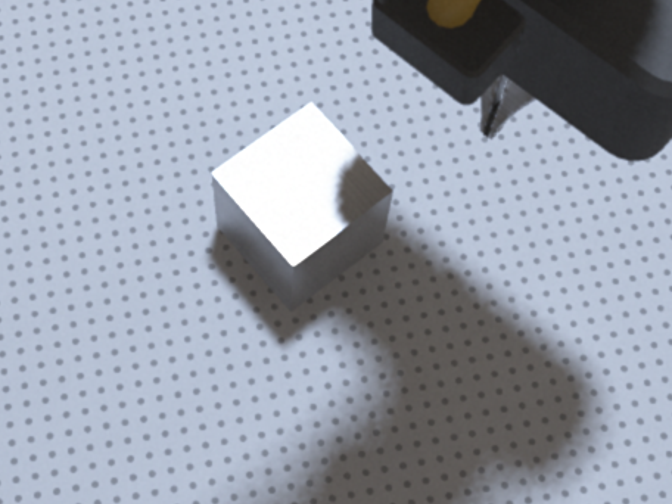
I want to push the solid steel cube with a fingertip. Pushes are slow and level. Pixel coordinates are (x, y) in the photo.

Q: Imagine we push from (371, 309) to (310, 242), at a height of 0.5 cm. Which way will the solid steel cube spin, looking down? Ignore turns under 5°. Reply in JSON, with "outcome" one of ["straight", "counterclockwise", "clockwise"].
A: {"outcome": "straight"}
